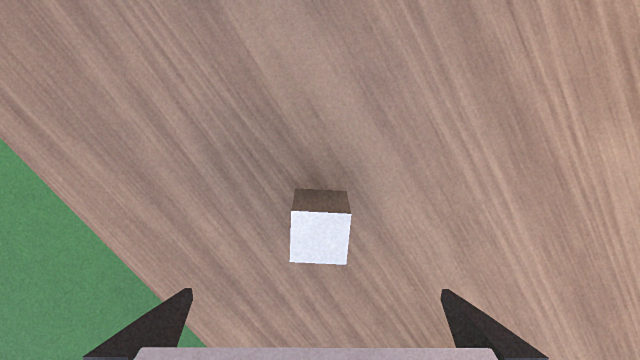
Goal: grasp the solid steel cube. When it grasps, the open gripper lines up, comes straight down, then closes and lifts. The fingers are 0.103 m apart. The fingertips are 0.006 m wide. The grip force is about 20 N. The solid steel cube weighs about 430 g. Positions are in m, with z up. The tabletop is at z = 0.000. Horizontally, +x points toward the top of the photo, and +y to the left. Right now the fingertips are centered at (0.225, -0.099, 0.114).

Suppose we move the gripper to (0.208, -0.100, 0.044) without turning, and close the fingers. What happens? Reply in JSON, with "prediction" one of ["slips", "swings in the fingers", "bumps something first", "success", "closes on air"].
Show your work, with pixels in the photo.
Open fingertips: (238, 239) and (401, 240)
Their height above the table: 0.044 m
Way in: clear.
Between the pads: nothing. They close 0.006 m short of it.
Answer: {"prediction": "closes on air"}
